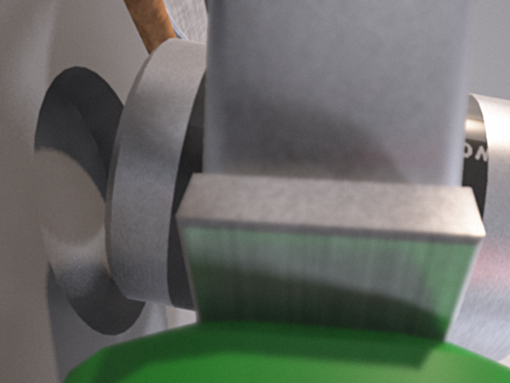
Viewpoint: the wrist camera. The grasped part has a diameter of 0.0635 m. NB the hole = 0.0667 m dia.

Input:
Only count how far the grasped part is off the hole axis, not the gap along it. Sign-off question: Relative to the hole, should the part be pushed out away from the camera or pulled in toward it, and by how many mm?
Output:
Out away from the camera, 1.6 mm

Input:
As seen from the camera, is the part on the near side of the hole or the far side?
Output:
near

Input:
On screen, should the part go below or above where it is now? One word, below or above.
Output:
below

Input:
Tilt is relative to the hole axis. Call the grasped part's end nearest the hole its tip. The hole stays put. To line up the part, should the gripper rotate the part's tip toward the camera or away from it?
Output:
Rotate the tip 2.3° away from the camera.

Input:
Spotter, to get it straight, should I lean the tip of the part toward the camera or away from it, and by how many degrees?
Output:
Away from the camera, 2.3°

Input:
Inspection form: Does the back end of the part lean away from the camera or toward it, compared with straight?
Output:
The back end leans 2.3° away from the camera.

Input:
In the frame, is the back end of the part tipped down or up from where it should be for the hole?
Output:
down
